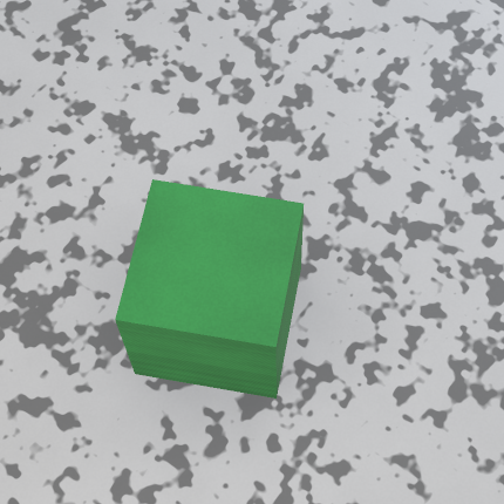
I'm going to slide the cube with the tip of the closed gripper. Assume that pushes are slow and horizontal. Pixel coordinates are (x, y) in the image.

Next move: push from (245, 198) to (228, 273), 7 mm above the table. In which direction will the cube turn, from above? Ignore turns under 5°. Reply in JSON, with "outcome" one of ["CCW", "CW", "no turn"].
{"outcome": "no turn"}
